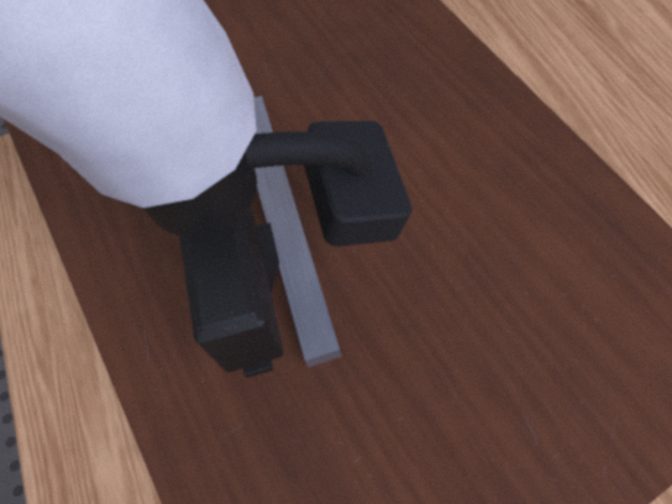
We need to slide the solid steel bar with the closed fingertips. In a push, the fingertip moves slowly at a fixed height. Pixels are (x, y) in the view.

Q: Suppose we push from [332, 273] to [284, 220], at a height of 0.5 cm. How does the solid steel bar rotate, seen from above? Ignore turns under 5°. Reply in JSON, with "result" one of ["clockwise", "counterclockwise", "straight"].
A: {"result": "clockwise"}
